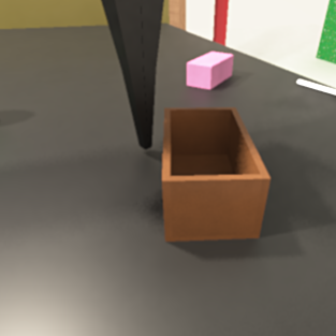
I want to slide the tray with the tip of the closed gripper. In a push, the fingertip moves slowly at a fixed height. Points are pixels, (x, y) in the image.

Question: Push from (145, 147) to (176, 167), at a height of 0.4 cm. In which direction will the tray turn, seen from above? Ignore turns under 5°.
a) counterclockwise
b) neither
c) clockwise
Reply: c
